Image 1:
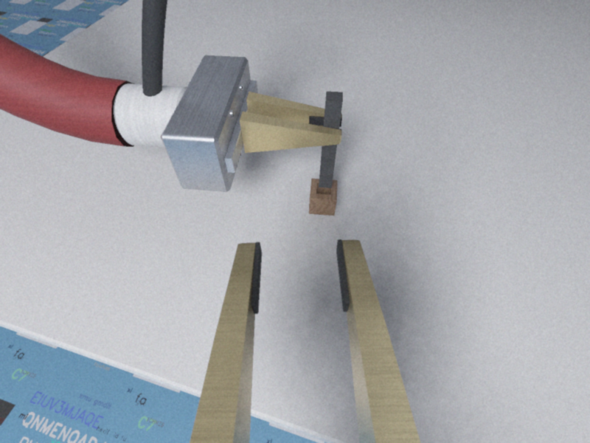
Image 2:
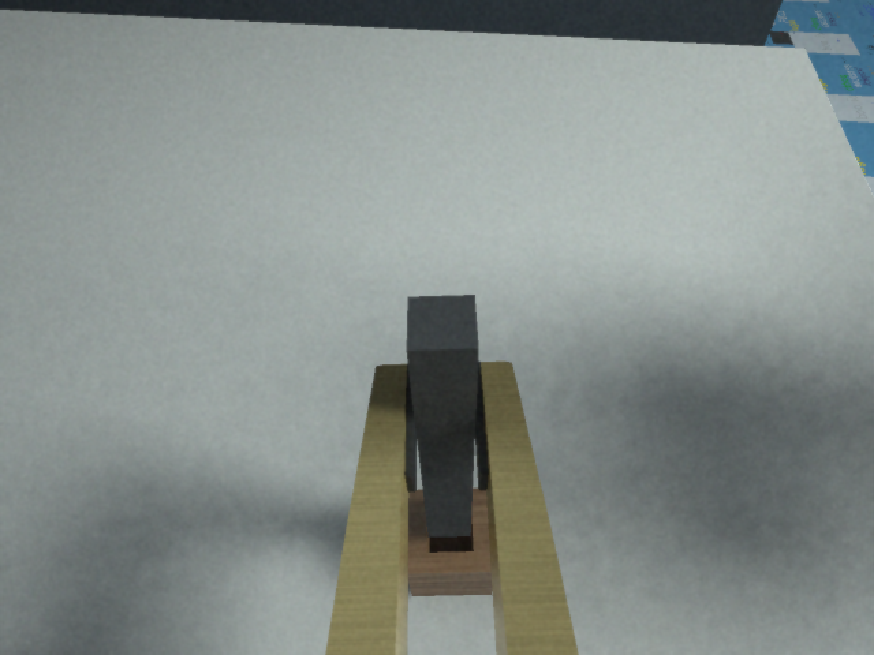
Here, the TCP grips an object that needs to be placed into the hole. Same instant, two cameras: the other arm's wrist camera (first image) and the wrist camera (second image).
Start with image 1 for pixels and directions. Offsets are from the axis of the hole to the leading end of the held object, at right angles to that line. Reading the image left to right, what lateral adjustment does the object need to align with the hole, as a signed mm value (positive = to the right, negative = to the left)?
-1 mm
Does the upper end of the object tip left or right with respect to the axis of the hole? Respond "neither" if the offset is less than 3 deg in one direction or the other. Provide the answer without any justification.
neither
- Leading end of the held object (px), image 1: (325, 183)
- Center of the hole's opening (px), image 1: (323, 188)
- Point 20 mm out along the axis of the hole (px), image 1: (325, 174)
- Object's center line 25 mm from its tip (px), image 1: (327, 163)
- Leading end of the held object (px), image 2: (448, 516)
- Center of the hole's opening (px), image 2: (449, 528)
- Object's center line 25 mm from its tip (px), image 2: (447, 480)
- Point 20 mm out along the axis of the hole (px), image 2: (448, 503)
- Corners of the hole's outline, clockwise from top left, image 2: (426, 507), (471, 506), (473, 551), (426, 552)
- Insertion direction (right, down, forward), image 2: [0.03, 0.63, 0.77]
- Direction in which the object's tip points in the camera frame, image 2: [0.03, 0.63, 0.78]
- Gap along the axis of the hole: 8 mm
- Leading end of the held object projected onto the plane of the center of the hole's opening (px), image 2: (449, 526)
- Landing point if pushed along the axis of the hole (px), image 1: (324, 188)
